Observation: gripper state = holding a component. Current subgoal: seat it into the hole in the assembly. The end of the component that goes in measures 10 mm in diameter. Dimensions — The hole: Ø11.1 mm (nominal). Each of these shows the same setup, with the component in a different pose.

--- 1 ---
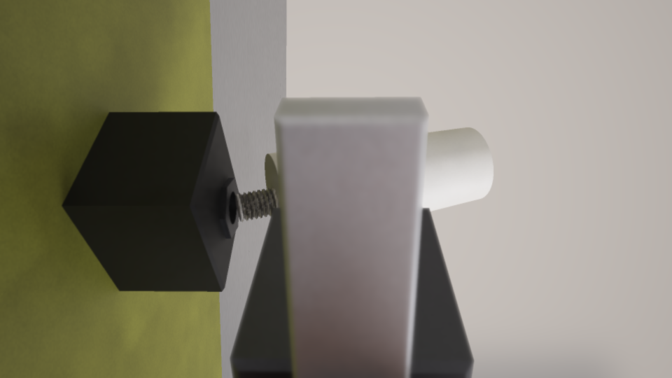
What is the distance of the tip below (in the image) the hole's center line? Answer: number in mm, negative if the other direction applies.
0.1
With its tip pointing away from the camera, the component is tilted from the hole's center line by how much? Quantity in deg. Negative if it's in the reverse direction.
-18
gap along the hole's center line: 1.8 mm

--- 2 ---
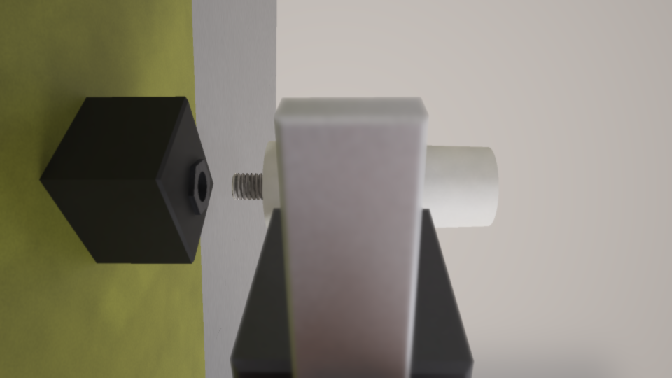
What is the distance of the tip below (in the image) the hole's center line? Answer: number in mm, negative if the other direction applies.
0.0
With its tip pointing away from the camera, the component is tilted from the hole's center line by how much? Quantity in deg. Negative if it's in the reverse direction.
0
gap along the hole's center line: 11.7 mm
